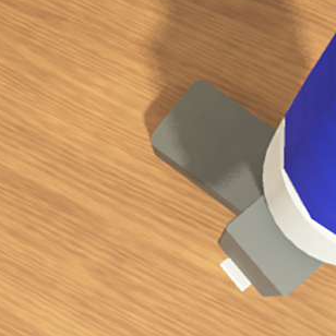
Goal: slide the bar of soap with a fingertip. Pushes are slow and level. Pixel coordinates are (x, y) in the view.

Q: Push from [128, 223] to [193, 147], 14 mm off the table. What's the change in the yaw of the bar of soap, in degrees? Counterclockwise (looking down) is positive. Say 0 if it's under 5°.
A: -19
